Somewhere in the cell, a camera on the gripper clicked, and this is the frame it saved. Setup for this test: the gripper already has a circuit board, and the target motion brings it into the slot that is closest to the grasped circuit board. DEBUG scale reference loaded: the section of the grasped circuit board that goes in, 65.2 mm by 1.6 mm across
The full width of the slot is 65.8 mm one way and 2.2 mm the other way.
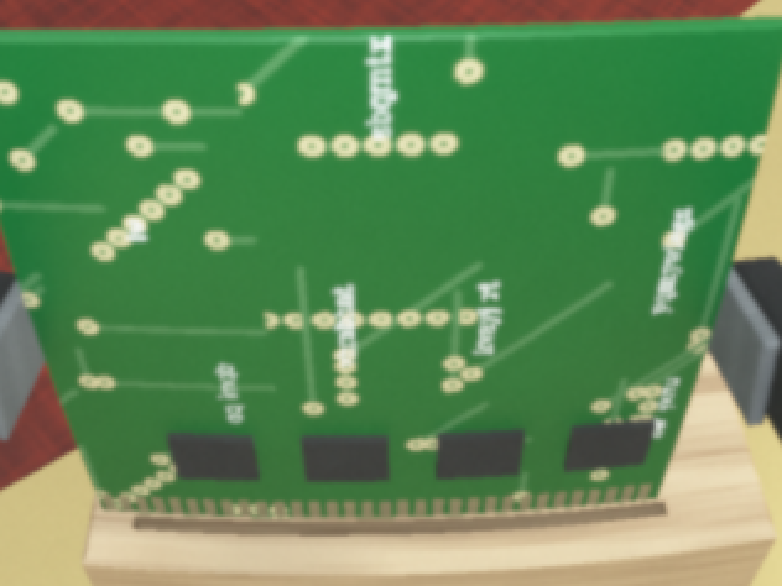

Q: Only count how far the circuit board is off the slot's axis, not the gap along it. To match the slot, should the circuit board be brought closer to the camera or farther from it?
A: Farther

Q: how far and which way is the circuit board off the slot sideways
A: 2 mm left

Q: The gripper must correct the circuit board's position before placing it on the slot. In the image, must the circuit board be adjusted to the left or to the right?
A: To the right
